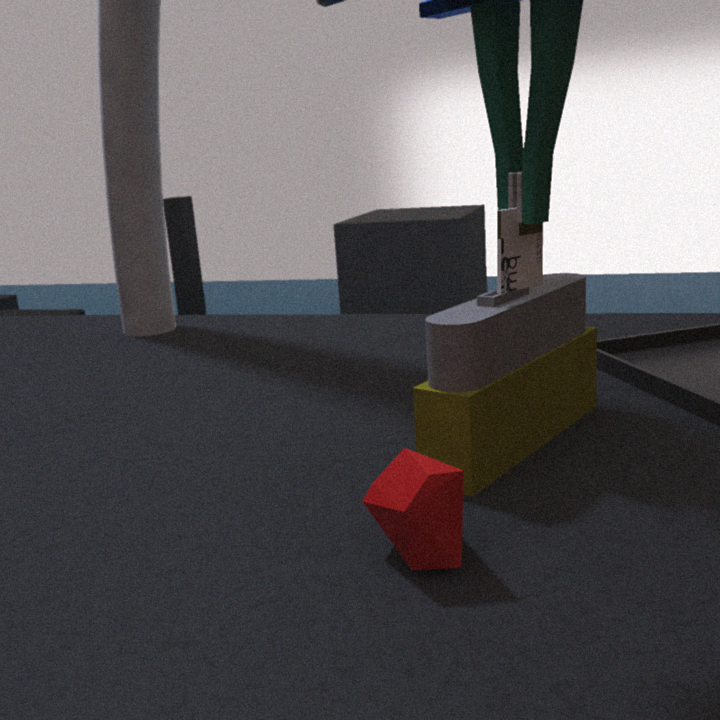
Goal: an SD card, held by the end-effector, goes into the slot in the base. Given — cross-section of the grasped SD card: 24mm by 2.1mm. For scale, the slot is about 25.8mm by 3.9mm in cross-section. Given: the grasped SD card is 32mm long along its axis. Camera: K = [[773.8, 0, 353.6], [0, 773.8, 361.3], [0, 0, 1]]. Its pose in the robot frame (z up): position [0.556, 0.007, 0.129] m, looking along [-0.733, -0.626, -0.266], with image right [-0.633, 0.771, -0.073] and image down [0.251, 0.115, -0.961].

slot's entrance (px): [503, 290]
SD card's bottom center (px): [520, 288]
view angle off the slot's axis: 79°
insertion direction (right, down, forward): [0.07, 0.96, 0.27]
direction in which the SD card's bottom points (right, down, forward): [0.05, 0.96, 0.28]
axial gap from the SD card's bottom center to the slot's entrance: 1 mm
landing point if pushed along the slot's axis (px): [520, 291]
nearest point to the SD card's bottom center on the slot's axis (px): [503, 287]
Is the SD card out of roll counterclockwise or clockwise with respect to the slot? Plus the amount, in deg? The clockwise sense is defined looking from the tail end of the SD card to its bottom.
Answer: clockwise, 15°
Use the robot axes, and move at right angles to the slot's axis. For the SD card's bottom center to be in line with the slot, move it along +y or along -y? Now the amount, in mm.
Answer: -y, 8 mm
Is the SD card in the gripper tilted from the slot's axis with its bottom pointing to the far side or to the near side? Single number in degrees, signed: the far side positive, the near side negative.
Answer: 1
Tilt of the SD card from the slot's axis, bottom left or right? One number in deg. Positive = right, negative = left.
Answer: -1
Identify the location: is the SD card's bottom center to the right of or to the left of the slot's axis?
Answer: right
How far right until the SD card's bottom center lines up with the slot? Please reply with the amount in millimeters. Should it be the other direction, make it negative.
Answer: -7
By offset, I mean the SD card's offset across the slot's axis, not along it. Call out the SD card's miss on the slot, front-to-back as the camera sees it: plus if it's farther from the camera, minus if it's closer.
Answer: -5 mm
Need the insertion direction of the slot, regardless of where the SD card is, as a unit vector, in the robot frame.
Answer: [0.00, 0.00, -1.00]
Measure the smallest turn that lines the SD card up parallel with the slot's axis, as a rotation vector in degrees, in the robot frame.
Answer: [1, 0, 0]
